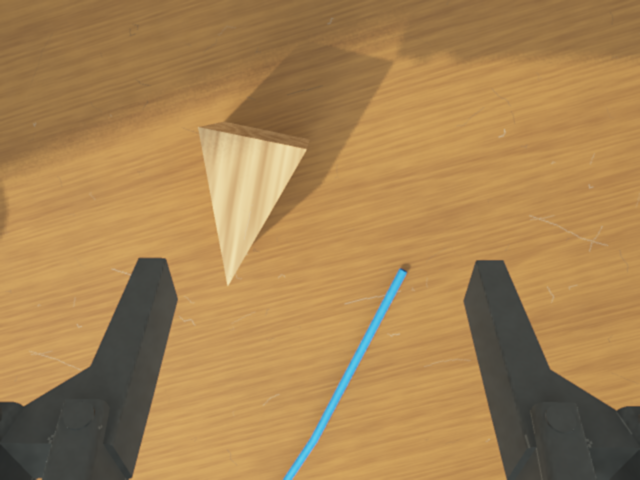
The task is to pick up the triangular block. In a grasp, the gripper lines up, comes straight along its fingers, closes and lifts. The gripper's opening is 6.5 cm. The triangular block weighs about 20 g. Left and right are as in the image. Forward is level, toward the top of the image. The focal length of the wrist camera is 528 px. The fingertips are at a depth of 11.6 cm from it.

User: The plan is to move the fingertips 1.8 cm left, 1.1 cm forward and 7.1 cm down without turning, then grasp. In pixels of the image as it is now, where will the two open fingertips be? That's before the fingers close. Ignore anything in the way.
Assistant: (175, 181) and (364, 182)

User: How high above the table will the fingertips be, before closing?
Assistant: 2.2 cm

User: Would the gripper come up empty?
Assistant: No.
